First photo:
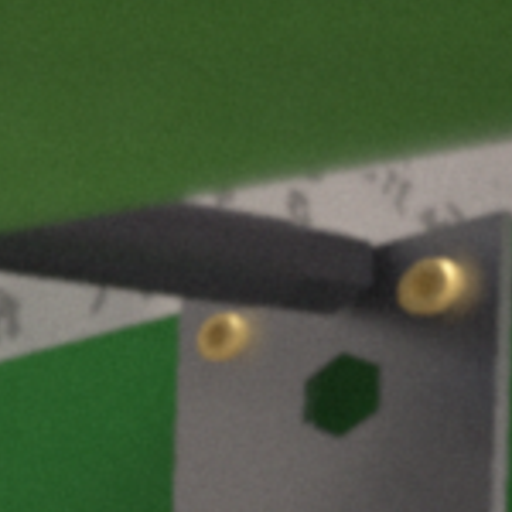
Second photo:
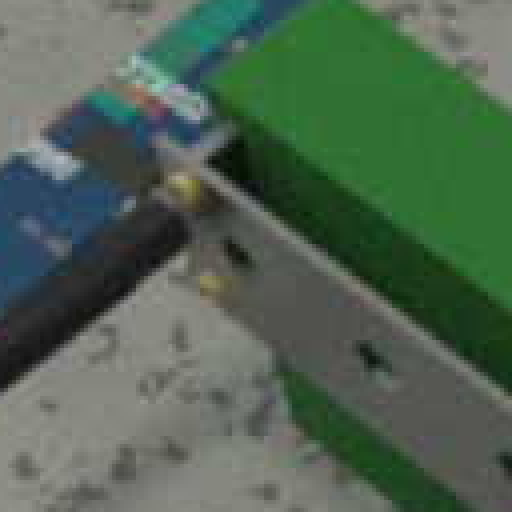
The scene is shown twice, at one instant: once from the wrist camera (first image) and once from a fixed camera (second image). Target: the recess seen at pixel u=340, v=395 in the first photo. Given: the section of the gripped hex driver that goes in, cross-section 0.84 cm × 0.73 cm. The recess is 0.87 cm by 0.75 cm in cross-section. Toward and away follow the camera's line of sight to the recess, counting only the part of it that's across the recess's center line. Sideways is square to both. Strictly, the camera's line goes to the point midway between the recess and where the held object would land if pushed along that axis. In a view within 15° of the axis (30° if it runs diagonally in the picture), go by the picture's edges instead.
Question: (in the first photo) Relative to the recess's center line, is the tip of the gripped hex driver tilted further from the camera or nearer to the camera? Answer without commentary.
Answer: further
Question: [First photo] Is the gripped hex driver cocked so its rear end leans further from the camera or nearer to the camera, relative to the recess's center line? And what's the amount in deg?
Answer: 2 deg nearer
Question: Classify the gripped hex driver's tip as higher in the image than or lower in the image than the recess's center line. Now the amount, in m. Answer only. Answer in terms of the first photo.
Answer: 0.0110 m higher
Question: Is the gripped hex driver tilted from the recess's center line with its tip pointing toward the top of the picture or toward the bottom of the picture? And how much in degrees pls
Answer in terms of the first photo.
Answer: 0 deg
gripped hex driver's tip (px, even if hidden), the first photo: (335, 274)
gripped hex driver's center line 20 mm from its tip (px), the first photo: (187, 251)
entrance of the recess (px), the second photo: (241, 260)
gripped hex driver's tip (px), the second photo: (173, 222)
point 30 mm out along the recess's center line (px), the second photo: (61, 401)
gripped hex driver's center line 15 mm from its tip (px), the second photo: (86, 289)
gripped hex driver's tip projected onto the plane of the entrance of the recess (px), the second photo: (183, 214)
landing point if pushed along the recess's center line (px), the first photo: (347, 276)
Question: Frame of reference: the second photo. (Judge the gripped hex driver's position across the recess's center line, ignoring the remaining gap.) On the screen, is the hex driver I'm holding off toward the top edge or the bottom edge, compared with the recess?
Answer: top
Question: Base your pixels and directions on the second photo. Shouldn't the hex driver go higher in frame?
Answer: No
